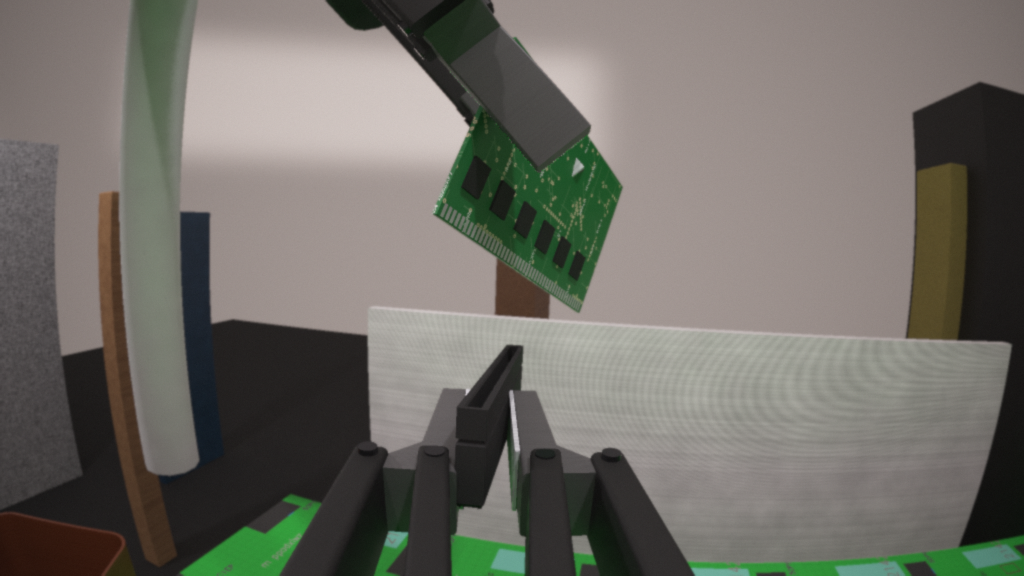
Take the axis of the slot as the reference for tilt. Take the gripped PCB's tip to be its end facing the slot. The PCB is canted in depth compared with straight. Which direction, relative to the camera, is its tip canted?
Toward the camera

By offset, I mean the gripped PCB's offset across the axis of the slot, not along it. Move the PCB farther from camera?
No

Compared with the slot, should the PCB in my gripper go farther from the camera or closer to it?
It should go closer to the camera.

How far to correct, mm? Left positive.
5 mm

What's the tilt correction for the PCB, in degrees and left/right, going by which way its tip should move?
17° right

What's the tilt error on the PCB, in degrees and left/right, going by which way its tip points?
17° left

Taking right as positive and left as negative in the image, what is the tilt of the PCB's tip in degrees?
-17°
